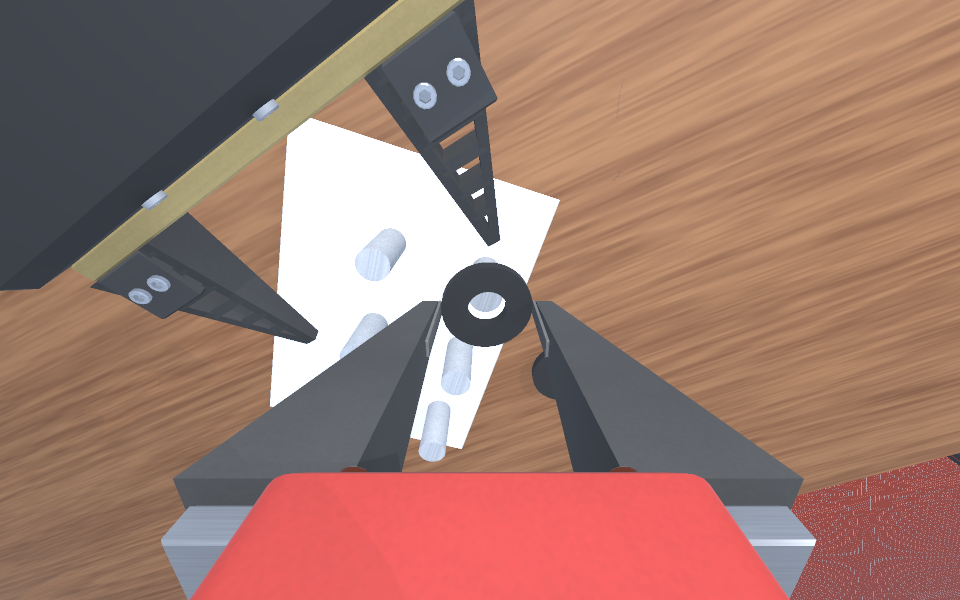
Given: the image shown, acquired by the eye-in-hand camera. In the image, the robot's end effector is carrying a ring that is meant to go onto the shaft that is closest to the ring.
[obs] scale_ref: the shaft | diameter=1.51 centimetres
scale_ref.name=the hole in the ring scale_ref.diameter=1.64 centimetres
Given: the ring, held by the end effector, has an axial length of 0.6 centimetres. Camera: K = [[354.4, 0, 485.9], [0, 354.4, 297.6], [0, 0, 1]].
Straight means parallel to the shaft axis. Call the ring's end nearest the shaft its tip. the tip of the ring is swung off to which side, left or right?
left
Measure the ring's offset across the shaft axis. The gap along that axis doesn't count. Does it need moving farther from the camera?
Yes.
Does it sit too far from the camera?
No.
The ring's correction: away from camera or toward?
Away from the camera.
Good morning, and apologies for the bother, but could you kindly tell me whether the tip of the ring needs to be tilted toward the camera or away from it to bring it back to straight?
Away
